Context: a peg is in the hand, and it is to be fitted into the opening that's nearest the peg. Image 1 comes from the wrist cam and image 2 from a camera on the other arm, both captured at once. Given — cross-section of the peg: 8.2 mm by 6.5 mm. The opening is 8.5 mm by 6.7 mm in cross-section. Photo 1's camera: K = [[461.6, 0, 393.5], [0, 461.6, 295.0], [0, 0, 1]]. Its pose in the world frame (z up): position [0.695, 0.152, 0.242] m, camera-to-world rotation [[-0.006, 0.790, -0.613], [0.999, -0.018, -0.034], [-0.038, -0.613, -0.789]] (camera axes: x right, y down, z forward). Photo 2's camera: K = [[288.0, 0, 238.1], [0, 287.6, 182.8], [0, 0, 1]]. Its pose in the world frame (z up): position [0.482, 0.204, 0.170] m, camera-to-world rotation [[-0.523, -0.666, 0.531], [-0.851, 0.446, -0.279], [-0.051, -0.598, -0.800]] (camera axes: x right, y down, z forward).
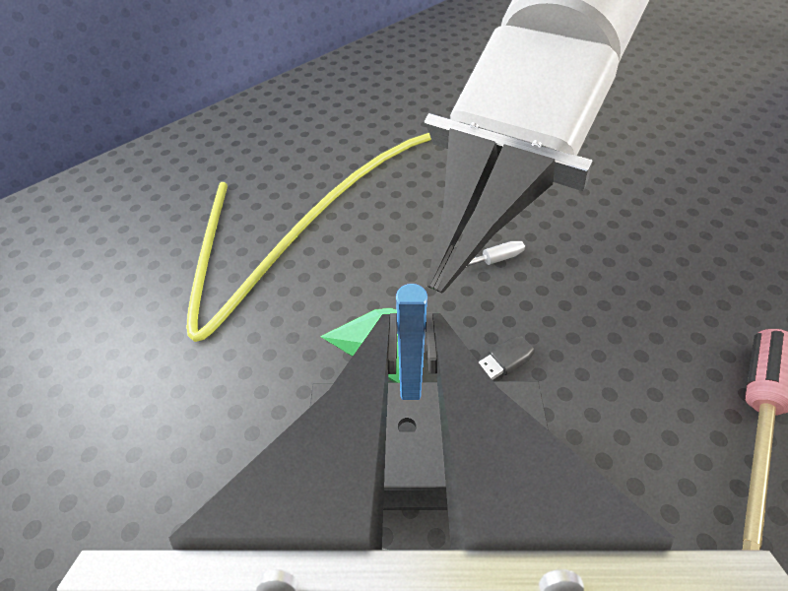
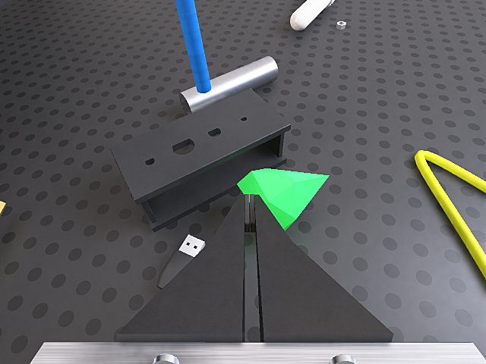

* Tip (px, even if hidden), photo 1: (410, 394)
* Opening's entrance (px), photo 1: (407, 426)
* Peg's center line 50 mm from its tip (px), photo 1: (411, 336)
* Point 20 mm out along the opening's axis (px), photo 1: (406, 408)
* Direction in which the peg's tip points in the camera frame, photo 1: [0.03, 0.53, 0.85]
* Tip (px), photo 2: (204, 89)
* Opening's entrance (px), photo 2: (214, 132)
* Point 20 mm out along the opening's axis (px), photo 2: (210, 107)
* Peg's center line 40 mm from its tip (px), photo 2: (186, 11)
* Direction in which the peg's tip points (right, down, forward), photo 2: [0.11, 0.65, 0.75]
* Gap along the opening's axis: 33 mm
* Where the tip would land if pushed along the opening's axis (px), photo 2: (211, 133)
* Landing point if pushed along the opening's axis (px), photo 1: (411, 426)
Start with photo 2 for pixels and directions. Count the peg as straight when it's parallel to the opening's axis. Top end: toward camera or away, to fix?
toward
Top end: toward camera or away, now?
away
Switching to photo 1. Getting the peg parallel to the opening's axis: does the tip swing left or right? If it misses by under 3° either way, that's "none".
none
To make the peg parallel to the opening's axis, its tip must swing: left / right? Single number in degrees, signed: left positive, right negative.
-1
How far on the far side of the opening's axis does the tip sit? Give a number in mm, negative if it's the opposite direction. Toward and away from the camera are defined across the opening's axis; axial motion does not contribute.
0
